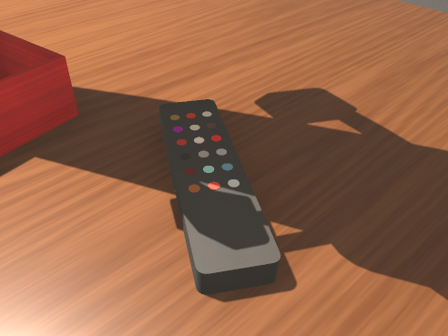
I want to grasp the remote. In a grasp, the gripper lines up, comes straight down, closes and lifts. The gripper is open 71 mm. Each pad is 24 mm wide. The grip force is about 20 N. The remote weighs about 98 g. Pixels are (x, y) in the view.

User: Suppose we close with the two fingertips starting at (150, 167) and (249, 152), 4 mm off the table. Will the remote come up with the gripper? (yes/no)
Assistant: yes
